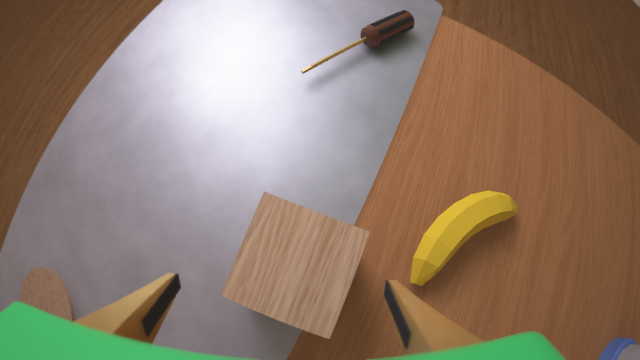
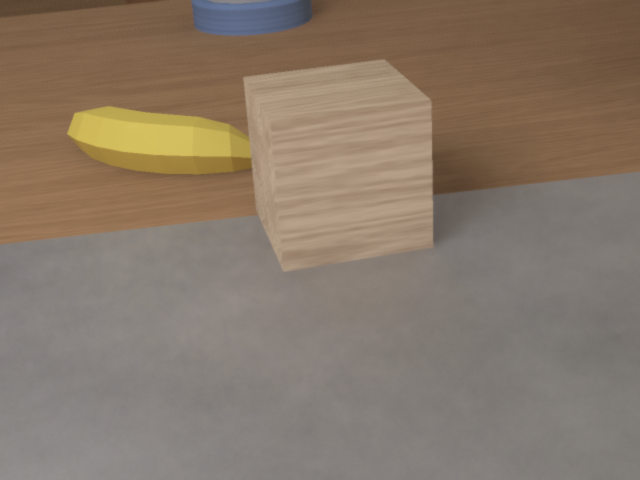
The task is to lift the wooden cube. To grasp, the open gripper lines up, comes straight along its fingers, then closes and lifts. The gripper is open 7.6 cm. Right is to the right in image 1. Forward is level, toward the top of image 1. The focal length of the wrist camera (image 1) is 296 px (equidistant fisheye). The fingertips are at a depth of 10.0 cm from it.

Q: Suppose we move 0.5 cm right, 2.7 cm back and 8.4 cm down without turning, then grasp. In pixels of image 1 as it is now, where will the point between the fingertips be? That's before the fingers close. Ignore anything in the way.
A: (298, 322)

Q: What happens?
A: It slips out as the fingers close.

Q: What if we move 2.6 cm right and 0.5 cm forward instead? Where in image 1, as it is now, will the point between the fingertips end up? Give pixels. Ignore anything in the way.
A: (351, 275)

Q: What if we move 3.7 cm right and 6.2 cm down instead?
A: (354, 282)

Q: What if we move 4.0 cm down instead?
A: (286, 283)

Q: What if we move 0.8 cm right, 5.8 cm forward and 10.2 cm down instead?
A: (304, 200)

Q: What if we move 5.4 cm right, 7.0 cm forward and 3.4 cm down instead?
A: (389, 147)

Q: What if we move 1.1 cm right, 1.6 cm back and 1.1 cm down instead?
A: (310, 326)

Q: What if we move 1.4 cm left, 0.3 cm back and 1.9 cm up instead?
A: (225, 300)
